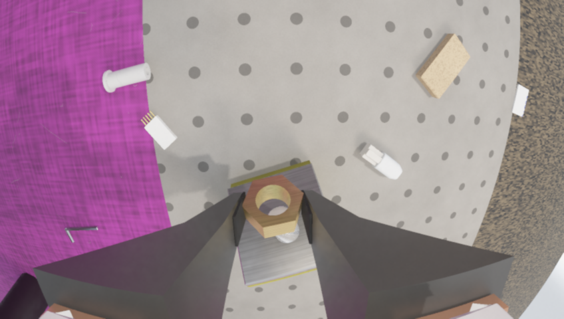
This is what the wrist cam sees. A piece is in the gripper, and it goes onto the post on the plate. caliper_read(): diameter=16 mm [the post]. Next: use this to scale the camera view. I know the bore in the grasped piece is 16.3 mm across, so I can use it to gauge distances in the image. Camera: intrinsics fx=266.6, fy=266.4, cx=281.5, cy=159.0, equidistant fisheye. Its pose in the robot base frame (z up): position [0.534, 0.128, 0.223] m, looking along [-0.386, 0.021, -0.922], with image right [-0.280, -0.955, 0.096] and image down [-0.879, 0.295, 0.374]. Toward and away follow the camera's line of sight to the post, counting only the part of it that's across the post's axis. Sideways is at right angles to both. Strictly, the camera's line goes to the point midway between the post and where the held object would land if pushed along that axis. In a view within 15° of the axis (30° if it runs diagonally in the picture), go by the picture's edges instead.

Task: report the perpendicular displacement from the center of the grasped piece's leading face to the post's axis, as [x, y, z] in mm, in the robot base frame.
[0.2, -0.9, -0.2]
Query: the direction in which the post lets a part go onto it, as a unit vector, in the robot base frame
[-0.82, 0.00, -0.57]
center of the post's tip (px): (280, 219)
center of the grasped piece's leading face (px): (273, 212)
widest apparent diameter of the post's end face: 26 px
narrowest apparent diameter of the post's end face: 24 px
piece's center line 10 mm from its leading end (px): (273, 203)
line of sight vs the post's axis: 21 deg
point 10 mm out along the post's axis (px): (276, 213)
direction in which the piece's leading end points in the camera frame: [0.01, 0.61, 0.79]
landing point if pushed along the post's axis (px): (278, 220)
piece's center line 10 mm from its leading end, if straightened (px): (269, 205)
